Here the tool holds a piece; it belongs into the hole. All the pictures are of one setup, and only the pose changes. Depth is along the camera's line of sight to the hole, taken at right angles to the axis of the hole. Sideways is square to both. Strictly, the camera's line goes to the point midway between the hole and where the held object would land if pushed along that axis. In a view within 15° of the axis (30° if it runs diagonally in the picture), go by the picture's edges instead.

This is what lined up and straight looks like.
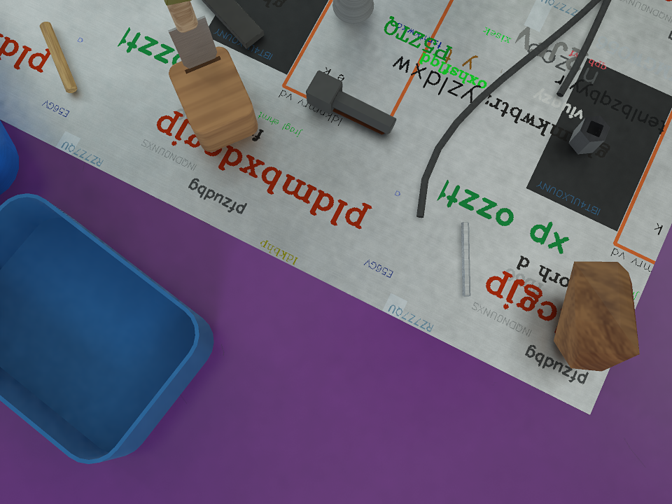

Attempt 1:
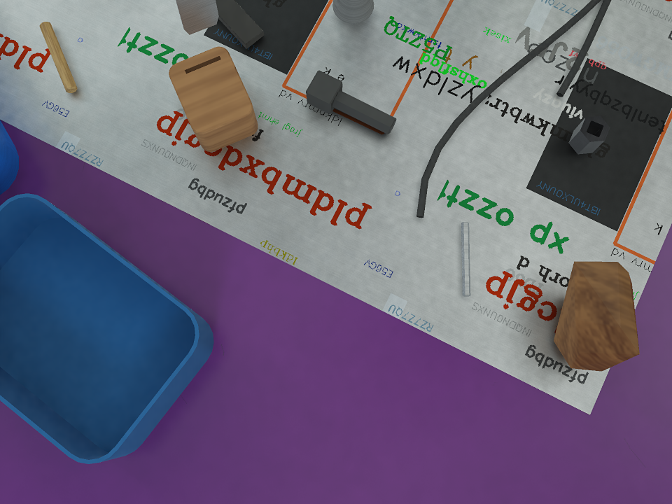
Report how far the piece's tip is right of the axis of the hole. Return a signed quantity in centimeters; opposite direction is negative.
0.87
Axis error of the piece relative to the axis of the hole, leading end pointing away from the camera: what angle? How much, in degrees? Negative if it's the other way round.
-6
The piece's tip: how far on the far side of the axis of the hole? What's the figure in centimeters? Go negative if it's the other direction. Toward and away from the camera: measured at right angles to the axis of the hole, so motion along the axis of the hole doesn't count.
1.18
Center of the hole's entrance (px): (202, 64)
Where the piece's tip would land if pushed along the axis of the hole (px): (209, 46)
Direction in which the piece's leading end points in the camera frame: [-0.03, 0.32, 0.95]

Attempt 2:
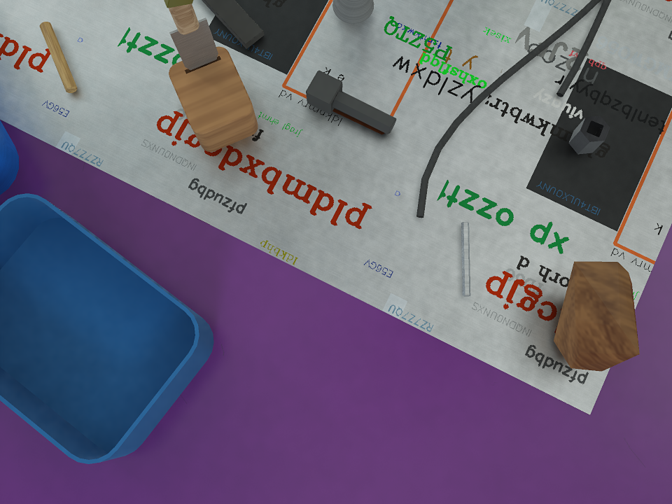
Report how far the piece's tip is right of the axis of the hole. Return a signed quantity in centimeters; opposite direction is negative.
0.04
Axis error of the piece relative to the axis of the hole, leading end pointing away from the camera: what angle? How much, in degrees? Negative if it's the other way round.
0
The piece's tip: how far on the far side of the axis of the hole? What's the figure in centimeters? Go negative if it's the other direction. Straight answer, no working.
0.00
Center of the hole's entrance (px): (202, 64)
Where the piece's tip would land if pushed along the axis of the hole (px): (203, 64)
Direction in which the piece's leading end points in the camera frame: [0.00, 0.20, 0.98]

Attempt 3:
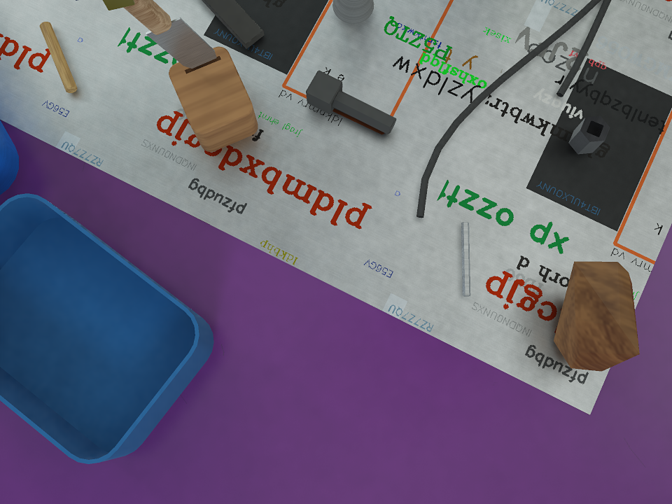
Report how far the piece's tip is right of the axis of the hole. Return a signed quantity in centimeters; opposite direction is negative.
0.14
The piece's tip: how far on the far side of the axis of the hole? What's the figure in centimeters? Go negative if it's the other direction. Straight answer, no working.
-0.22
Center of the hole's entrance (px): (202, 64)
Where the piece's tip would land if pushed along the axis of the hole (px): (205, 66)
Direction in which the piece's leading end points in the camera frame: [0.31, 0.19, 0.93]

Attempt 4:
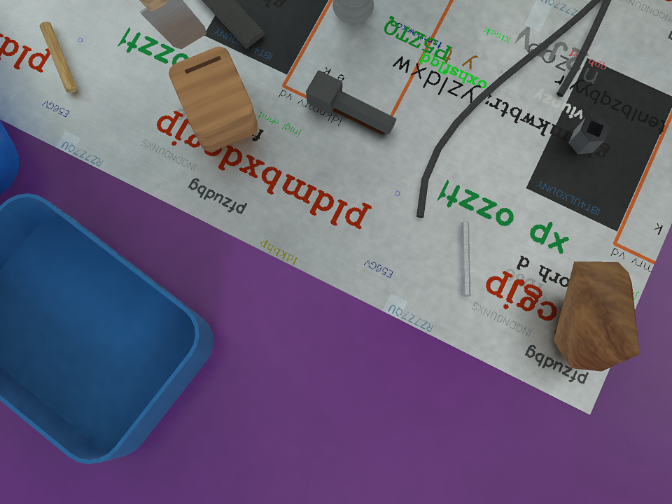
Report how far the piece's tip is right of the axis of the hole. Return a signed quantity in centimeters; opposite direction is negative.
0.00
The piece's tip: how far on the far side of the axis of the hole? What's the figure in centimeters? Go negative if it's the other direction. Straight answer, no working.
0.59
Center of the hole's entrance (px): (202, 64)
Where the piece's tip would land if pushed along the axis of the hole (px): (200, 57)
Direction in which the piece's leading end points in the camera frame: [0.22, 0.17, 0.96]

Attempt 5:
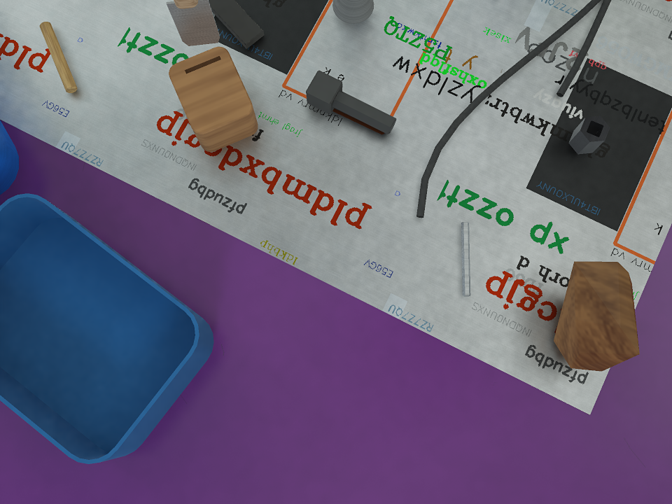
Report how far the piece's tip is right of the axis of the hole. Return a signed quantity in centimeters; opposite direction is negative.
0.54
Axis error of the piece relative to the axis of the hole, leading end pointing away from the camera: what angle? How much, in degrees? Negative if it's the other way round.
0
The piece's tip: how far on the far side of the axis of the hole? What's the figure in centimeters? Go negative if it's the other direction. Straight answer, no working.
0.11
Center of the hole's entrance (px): (202, 64)
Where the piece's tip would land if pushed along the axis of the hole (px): (209, 60)
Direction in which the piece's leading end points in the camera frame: [0.00, 0.20, 0.98]

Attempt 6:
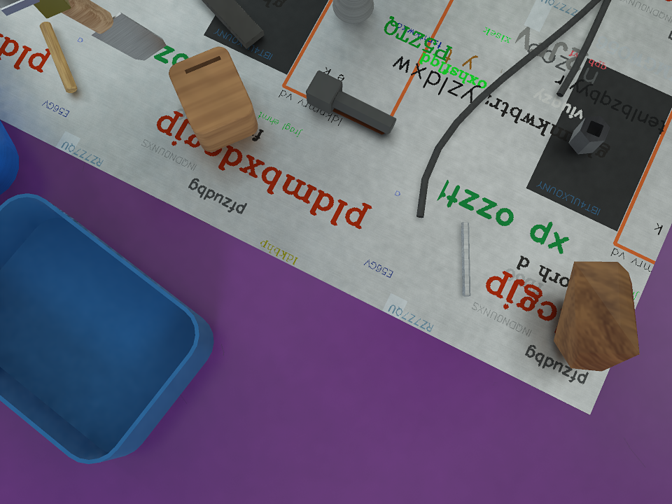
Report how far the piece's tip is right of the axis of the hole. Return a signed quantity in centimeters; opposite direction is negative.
-2.72
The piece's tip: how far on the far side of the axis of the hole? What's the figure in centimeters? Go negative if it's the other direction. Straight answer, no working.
2.06
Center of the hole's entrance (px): (202, 64)
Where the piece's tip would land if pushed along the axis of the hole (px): (156, 55)
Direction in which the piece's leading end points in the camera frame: [0.35, 0.08, 0.93]

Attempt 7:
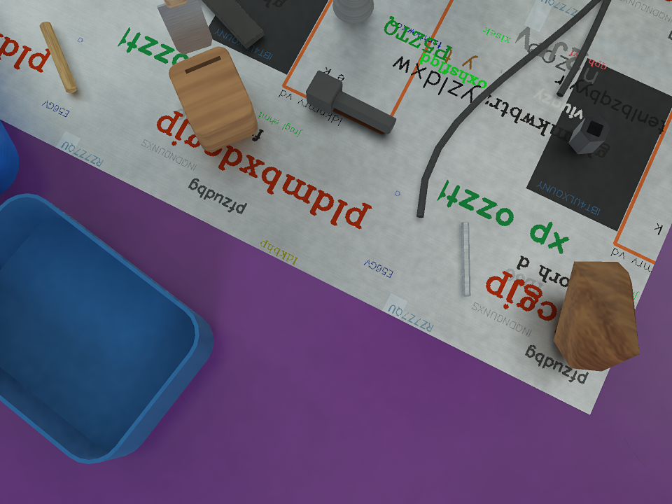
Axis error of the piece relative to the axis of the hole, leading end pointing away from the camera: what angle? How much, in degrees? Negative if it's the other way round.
-6
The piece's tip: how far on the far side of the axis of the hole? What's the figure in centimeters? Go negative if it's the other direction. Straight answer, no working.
0.03
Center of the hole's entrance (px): (202, 64)
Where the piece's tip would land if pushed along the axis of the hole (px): (202, 64)
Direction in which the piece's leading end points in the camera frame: [0.05, 0.29, 0.96]
